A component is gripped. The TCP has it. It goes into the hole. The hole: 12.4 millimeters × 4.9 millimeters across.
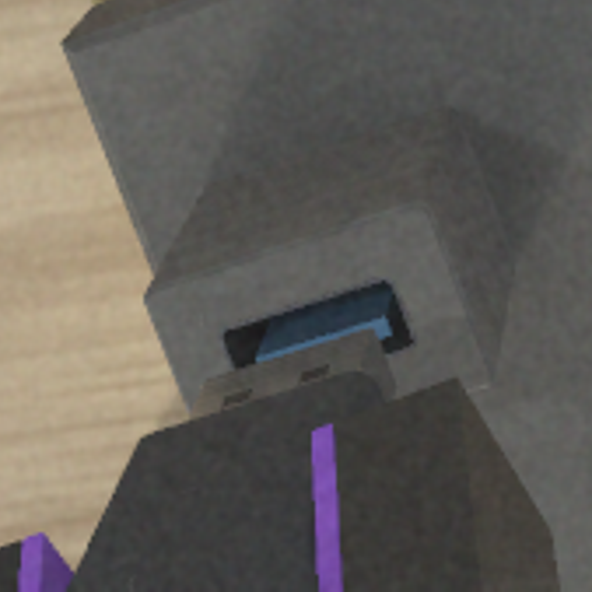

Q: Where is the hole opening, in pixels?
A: (317, 338)
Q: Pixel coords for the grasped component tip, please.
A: (300, 383)
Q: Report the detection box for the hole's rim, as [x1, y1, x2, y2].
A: [220, 278, 415, 398]
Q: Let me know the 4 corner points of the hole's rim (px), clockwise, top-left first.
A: (220, 332), (389, 278), (415, 345), (246, 398)
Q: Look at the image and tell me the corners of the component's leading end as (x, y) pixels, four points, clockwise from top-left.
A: (204, 378), (374, 324), (399, 388), (228, 440)
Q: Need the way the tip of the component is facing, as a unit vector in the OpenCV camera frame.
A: [0.17, -0.15, 0.98]
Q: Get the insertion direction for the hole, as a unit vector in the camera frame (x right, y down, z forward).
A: [0.17, -0.14, 0.98]
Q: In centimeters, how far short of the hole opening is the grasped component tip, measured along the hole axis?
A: 0.80 cm
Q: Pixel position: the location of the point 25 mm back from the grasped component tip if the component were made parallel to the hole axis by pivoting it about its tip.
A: (237, 556)
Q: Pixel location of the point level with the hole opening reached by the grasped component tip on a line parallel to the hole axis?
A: (317, 337)
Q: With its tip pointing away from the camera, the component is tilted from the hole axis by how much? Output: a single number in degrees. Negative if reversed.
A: 0
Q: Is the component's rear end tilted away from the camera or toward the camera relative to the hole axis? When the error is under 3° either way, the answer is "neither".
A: neither
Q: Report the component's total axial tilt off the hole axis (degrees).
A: 0°
